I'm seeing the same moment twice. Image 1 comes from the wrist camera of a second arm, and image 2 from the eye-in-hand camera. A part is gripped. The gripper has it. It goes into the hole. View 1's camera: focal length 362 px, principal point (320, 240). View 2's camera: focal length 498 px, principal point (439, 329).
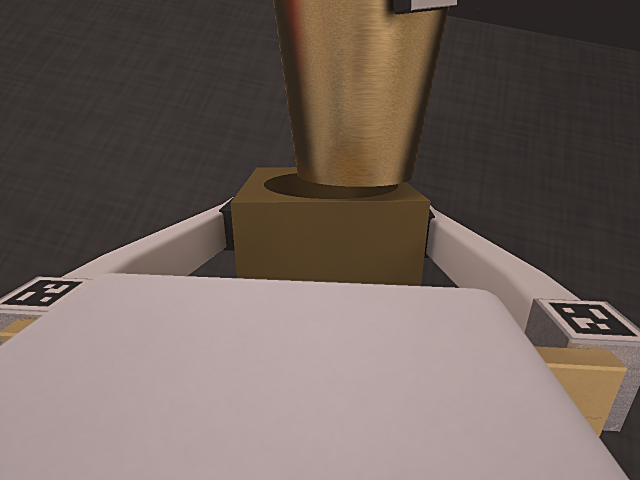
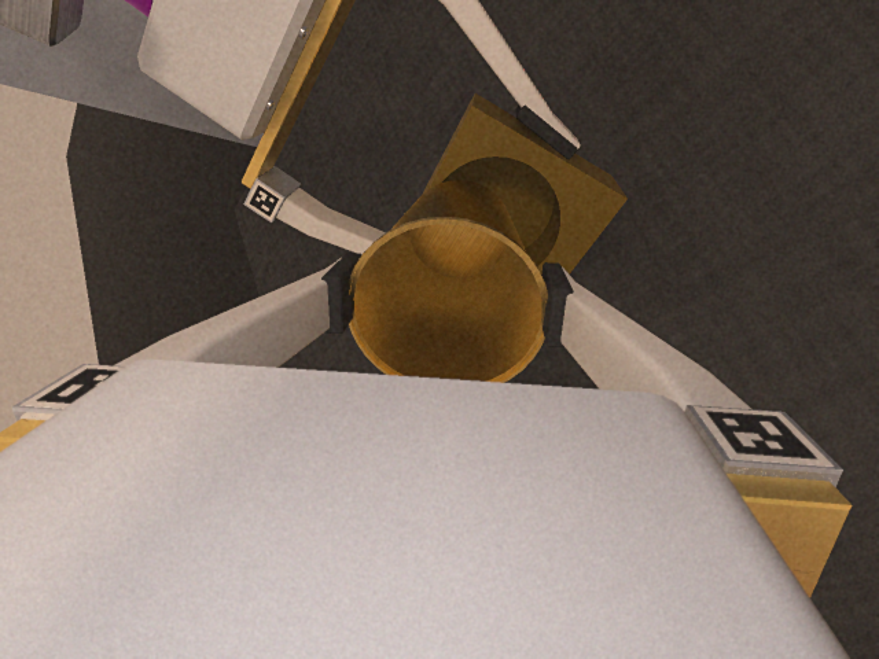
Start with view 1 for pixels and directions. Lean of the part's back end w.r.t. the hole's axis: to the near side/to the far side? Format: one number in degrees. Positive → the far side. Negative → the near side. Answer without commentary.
0

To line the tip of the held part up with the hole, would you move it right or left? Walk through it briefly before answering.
Leading end at (354, 174), hole at (330, 182)
Gap along the axis ≈ 6.4 mm
Pushed straight in, it lands at (353, 188)
Its miss has a component of 23.3 px right
Scale that way ≈ 2.14 px/mm
Offset = 23.3 / 2.14 = 10.9 mm
Answer: left

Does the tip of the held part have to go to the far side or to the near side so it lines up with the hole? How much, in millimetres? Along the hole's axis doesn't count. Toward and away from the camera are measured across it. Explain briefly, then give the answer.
View 1: leading end at (354, 174), hole at (330, 182)
View 2: leading end at (459, 232), hole at (493, 224)
Let g be the gap along the axis, d the offset away from view 1's camera, and s the offset to the right in view 1
s ≈ 10.9 mm
In view 1 it looks 3.7 mm out along the axis: 0.98 g + 0.2 d - 0.01 s = 3.7
In view 2 it looks -16.4 mm across the axis (right is positive): 0.8 d - 0.6 s = -16.4
Solving: g = 6.4 mm, d = -12.3 mm
Answer: 12.3 mm to the far side

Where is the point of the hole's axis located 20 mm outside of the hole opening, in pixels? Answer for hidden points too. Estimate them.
(331, 140)

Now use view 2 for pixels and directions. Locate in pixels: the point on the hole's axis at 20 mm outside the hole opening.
(493, 240)

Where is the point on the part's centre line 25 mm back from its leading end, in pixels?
(455, 253)

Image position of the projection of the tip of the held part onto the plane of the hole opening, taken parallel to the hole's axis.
(459, 227)
